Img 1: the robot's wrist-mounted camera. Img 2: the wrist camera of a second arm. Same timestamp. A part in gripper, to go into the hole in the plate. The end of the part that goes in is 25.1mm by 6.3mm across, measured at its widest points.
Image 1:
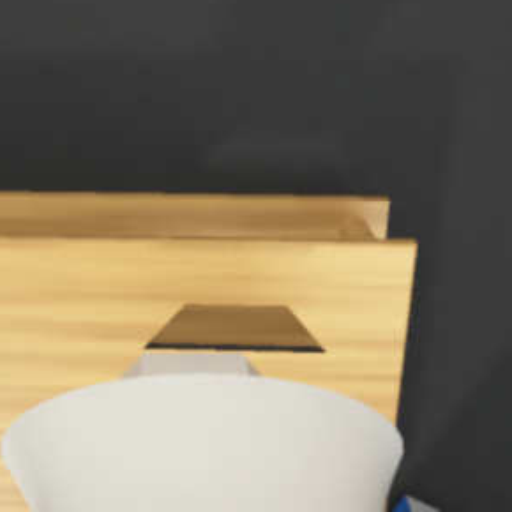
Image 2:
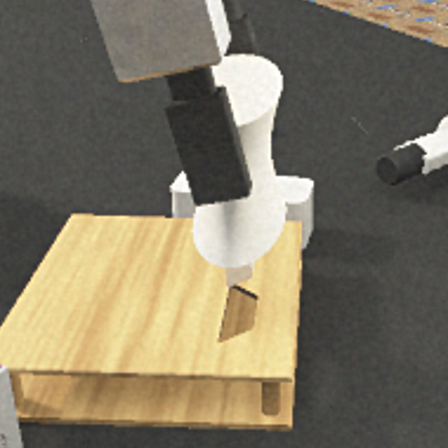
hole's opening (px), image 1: [235, 328]
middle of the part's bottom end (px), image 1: [192, 369]
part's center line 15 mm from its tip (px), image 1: [200, 448]
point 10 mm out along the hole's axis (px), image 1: [241, 368]
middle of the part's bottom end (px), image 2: [243, 263]
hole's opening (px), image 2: [240, 311]
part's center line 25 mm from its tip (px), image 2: [238, 183]
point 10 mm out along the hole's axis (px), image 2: [239, 280]
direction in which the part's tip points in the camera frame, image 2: [0.00, 0.87, 0.48]
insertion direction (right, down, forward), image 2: [-0.03, 0.89, 0.46]
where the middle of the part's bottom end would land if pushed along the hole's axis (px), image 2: [243, 296]
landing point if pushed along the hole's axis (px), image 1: [189, 325]
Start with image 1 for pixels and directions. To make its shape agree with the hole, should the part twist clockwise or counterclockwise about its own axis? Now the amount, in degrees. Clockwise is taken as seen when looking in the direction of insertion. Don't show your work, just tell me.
0 degrees
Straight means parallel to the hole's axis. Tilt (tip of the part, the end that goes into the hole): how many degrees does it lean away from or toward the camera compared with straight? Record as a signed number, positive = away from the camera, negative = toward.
-2°
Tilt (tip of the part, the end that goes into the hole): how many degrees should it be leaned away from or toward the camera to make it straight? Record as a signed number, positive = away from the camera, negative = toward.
2°
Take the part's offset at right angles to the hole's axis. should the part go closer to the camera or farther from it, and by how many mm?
farther from the camera, 1.2 mm
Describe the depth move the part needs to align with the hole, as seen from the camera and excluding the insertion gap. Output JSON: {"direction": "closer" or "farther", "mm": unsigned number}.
{"direction": "farther", "mm": 1.2}
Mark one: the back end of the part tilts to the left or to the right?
right
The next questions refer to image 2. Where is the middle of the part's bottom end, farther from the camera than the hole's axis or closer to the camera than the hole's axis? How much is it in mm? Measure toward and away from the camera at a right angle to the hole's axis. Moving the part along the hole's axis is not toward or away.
7.3 mm farther
